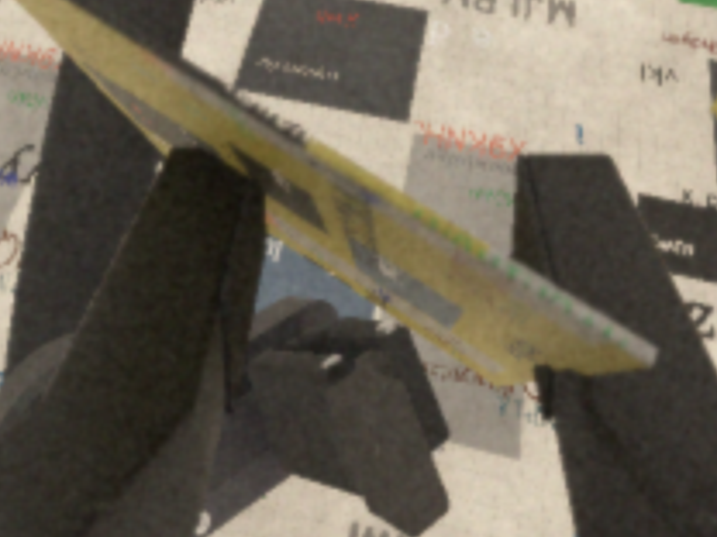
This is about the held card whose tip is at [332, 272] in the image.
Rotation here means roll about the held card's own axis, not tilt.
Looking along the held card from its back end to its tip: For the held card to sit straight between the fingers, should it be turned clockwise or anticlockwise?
Anticlockwise
